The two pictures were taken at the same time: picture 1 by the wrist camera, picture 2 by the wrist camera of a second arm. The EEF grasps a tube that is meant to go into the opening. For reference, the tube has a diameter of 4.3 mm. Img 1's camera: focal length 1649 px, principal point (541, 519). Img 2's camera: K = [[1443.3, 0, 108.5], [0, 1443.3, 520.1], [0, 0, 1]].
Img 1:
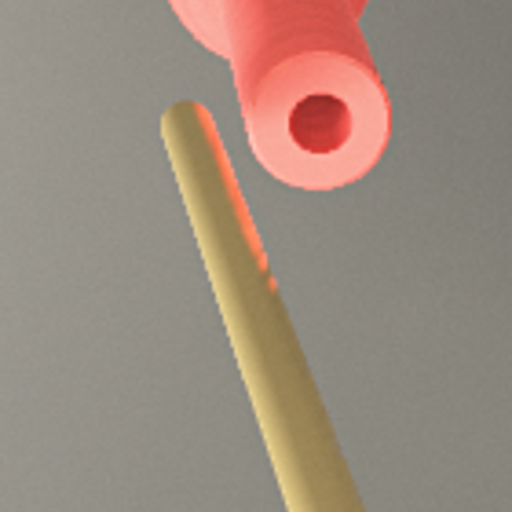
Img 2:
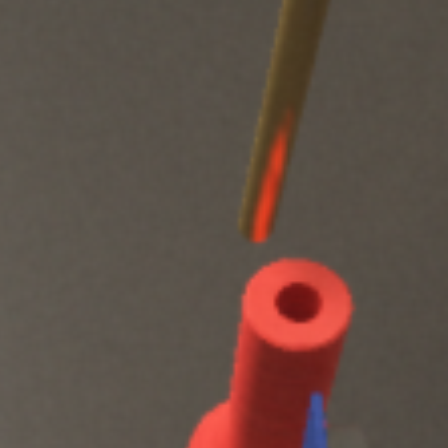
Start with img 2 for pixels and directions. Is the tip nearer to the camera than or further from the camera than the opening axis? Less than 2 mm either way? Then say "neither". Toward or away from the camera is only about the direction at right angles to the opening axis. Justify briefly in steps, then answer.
Img 2: tip at (256, 225), opening at (298, 302)
Img 1: tip at (186, 124), opening at (320, 123)
Let g be the gap along the axis, d the offset away from img 2's camera, and s the offset to the right in img 2
s ≈ -6.4 mm
In img 2 it looks 7.8 mm out along the axis: 0.56 g + 0.83 d + 0.03 s = 7.8
In img 1 it looks -3.1 mm out along the axis: 0.41 g - 0.73 d - 0.55 s = -3.1
Solving: g = 0.5 mm, d = 9.3 mm
Final answer: further

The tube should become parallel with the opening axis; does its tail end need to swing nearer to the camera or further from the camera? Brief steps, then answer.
If it were straight, the tube would be seen about 36° from end-on
It's seen about 33° from end-on
Its tail end leans 36 - 33 = 3° nearer to the camera, so its tip points further from the camera
Final answer: further

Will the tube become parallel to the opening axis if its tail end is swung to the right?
no

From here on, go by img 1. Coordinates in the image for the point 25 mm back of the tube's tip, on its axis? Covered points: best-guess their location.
(237, 265)

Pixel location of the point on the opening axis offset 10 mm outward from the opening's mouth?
(336, 173)

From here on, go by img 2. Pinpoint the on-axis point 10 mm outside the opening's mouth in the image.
(309, 251)

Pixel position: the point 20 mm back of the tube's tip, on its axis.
(279, 122)

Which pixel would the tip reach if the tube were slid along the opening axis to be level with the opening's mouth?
(255, 228)

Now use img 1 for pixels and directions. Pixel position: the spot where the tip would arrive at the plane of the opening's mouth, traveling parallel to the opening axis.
(186, 122)

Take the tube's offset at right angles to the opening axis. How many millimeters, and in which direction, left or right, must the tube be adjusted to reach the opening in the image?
11.0 mm, right
